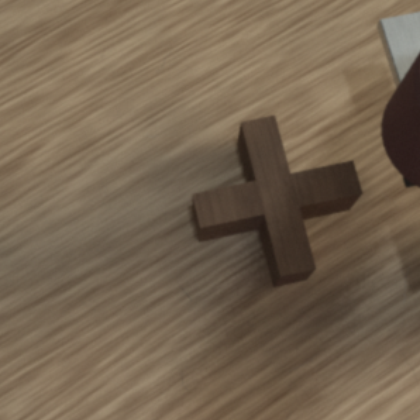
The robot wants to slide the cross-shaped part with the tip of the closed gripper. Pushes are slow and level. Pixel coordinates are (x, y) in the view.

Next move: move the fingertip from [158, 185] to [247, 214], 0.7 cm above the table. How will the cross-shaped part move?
It slides, and turns counterclockwise by about 25° (seen from above).
